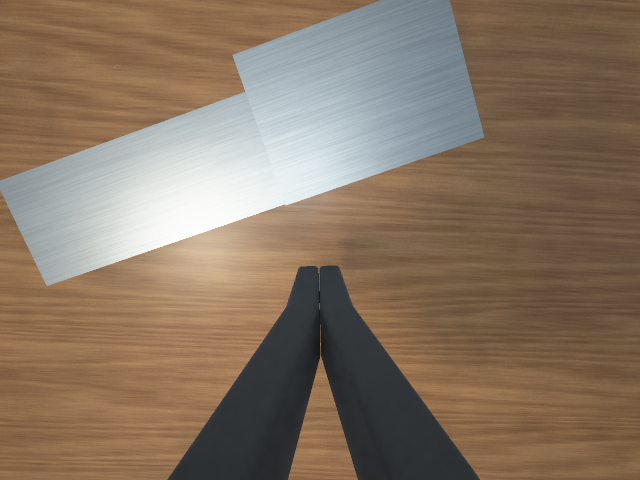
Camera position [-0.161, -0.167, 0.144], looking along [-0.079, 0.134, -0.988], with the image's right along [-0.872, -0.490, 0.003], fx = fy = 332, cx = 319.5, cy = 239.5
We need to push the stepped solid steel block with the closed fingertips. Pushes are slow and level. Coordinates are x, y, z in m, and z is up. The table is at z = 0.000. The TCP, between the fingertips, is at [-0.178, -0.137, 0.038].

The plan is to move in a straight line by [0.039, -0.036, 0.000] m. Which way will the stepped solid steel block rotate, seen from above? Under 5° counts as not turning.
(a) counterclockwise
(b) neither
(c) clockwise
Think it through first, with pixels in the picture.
The push goes from [319, 290] to [265, 131].
In the picture, it goes mostly up.
The center of mass is at [275, 144]. Projected to the push's height, it's at [266, 136].
The push's line passes through the center of mass.
Pushing up, through the center of mass, slides it with almost no turn.
Answer: b

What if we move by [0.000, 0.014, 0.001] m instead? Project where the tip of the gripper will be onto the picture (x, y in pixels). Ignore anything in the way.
[298, 326]

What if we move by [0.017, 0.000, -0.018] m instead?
[280, 255]

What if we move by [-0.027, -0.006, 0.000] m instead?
[398, 313]

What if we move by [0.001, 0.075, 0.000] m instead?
[216, 463]

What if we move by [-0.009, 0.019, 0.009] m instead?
[315, 363]

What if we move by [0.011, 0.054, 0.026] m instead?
[187, 466]
